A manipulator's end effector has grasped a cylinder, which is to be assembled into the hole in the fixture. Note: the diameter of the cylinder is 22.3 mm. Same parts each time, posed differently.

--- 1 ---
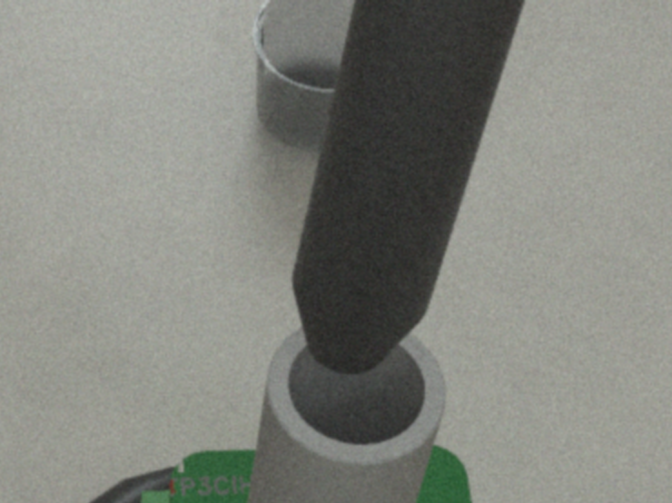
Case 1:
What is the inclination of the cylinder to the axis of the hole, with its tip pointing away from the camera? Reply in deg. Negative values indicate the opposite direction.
-8
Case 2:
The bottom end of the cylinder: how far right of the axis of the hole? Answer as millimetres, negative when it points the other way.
-3.3
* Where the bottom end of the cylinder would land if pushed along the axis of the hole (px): (337, 383)

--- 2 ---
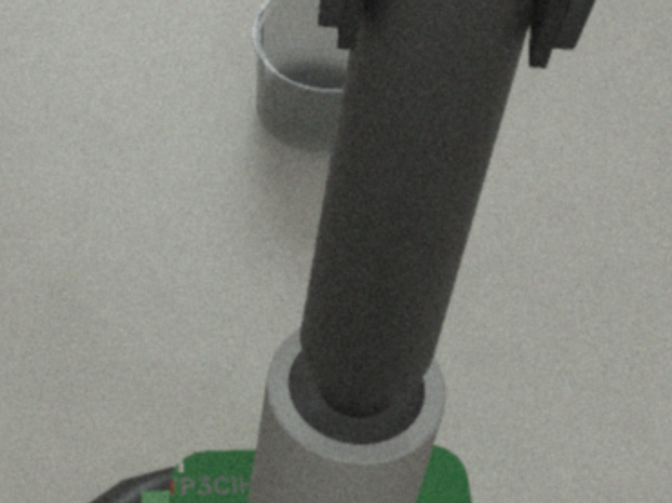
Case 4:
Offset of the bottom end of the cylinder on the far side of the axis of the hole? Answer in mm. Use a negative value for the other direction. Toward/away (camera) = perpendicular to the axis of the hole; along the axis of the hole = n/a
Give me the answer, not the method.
-0.2
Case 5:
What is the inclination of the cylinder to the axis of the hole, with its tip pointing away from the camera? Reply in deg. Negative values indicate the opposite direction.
0
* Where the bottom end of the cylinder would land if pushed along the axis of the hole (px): (356, 387)

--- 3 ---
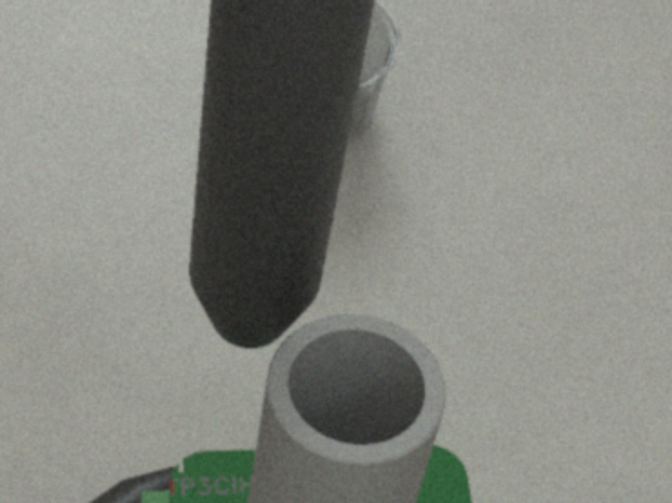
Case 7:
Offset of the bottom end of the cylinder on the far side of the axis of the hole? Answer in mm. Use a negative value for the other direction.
10.3
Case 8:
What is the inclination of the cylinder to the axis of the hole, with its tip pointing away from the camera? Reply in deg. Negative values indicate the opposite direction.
2
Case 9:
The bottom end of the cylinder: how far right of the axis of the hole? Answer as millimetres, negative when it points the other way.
-20.3
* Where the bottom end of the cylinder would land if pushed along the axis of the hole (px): (249, 317)

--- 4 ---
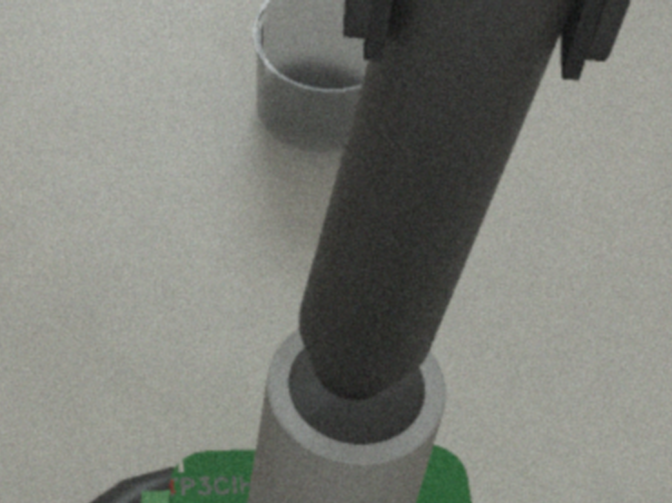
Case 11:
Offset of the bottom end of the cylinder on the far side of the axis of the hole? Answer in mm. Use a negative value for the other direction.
1.3
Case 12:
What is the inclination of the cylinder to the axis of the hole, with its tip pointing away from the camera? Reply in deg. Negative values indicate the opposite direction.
4
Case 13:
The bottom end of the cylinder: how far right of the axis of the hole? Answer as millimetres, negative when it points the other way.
-1.5
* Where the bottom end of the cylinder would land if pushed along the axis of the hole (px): (349, 377)

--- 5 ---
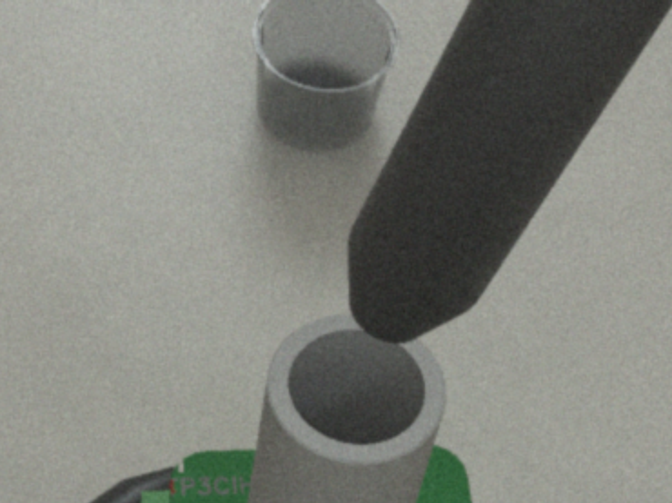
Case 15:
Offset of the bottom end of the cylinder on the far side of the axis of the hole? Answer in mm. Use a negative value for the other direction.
-1.9
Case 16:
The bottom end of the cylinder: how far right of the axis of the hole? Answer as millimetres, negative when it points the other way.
2.2
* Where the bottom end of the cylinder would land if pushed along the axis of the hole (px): (367, 398)

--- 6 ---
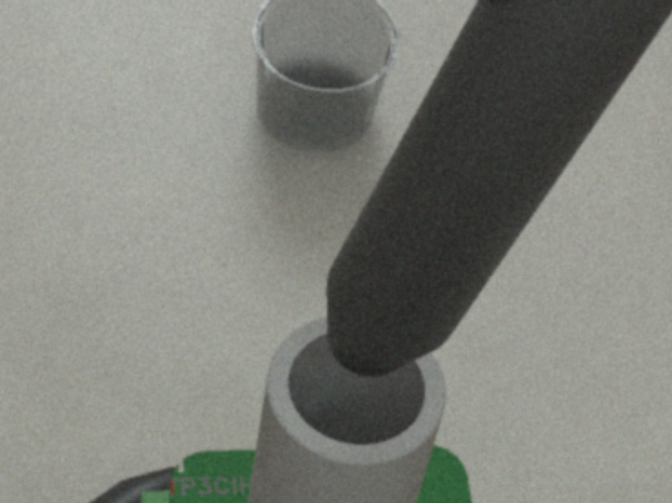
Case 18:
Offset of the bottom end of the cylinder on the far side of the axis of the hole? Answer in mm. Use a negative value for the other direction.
2.5
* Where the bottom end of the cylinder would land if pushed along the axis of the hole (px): (357, 374)

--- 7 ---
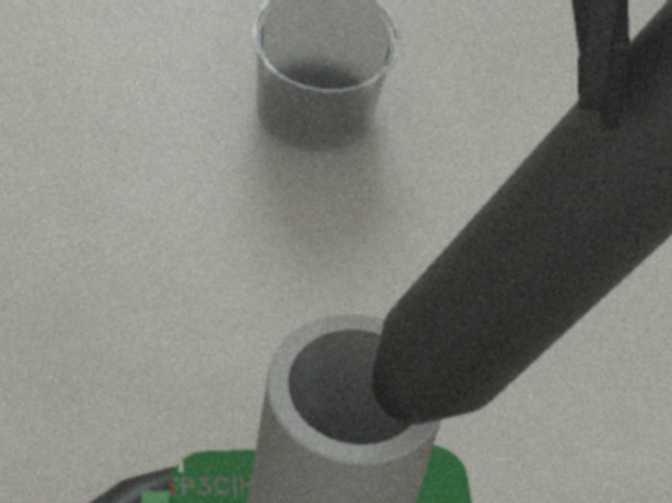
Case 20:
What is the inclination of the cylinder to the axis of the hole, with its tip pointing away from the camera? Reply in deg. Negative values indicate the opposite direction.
0
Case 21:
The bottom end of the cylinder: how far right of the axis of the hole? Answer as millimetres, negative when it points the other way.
8.4
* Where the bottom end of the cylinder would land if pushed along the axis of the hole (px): (405, 396)
